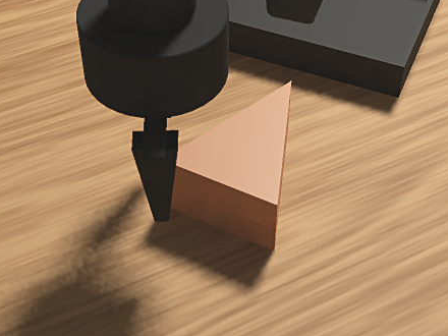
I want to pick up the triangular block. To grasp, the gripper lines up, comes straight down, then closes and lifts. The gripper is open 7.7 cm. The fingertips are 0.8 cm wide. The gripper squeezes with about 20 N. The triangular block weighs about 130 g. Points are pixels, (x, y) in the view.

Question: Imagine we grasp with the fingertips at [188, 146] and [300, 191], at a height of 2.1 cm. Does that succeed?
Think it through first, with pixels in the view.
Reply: Way in: clear.
The fingers overlap it by 2.0 cm from their tips.
Width at the pads: 5.2 cm
Once gripped, the pads press on it about 20° from head-on.
Weight: about 130 g
Center of mass: [243, 169], 0.2 cm horizontally from the middle of where it's gripped
The pads can hold that.
Answer: Yes.
